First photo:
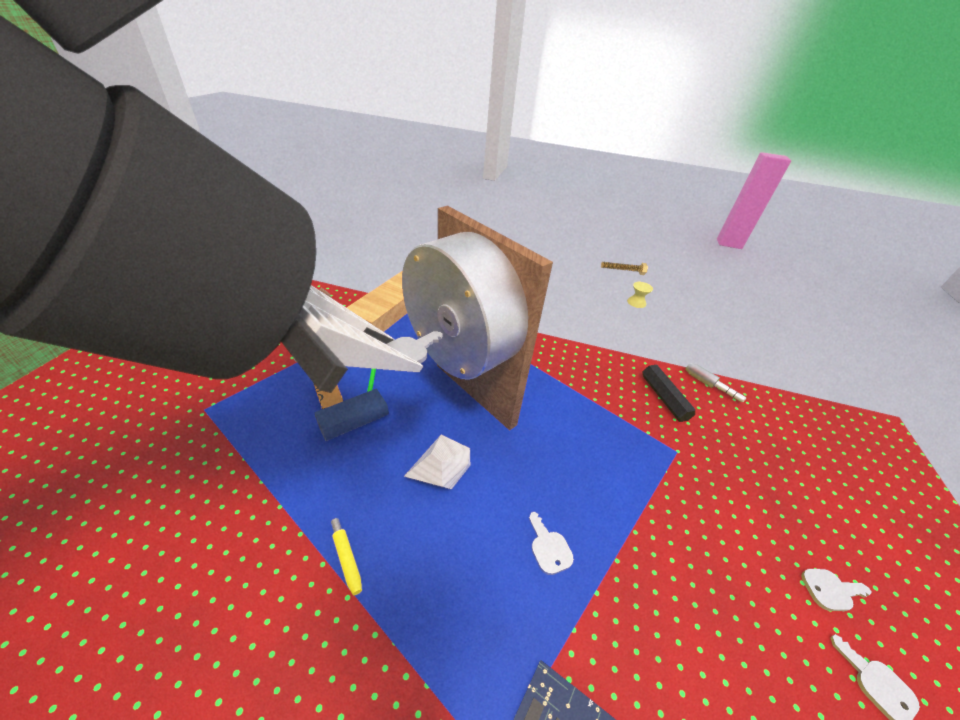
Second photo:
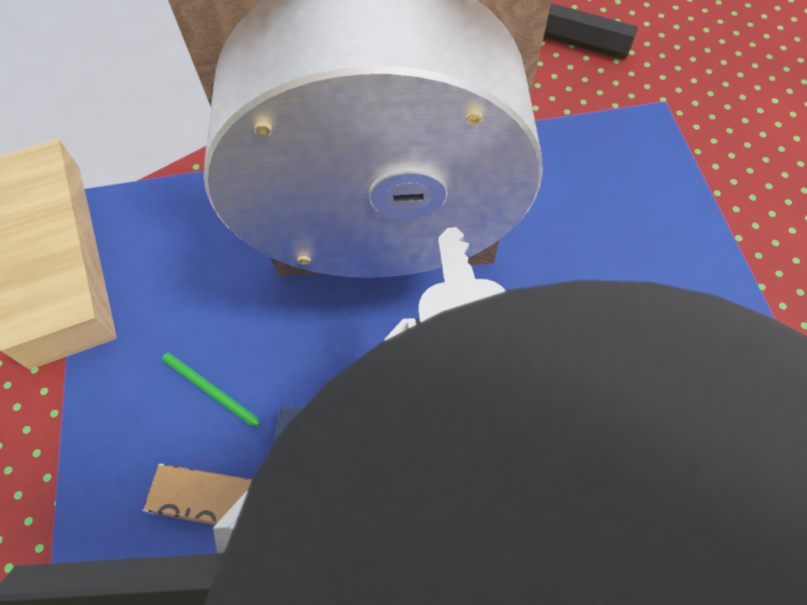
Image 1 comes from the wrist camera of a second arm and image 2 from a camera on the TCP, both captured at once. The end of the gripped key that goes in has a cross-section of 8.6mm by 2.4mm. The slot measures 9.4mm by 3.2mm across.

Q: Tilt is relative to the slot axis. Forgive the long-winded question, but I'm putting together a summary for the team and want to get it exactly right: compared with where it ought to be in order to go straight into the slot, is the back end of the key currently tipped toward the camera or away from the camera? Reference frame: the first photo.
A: Toward
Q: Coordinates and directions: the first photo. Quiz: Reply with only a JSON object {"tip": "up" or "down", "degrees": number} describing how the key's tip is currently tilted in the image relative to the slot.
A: {"tip": "up", "degrees": 2}
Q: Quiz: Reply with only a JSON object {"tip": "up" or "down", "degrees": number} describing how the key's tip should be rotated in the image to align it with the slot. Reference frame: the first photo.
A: {"tip": "down", "degrees": 2}
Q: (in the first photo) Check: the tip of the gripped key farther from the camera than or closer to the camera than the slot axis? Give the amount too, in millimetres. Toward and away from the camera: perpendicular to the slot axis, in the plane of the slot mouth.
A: Closer, 10.6 mm
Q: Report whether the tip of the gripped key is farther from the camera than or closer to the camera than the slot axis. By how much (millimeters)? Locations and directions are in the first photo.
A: Closer, 10.6 mm
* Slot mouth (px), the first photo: [447, 321]
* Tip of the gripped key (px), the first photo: [441, 334]
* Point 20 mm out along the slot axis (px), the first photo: [424, 331]
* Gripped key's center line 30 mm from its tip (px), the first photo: [404, 352]
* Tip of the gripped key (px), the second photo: [451, 230]
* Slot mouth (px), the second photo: [408, 197]
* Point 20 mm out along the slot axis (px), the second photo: [412, 252]
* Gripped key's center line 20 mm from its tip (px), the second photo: [461, 289]
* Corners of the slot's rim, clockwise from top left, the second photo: [393, 195], [423, 193], [423, 199], [393, 201]
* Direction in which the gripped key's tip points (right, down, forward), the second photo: [-0.10, -0.88, 0.46]
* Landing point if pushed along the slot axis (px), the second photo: [447, 189]
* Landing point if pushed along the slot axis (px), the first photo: [458, 326]
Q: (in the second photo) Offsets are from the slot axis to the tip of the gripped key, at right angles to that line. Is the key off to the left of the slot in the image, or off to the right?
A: It's off to the right.
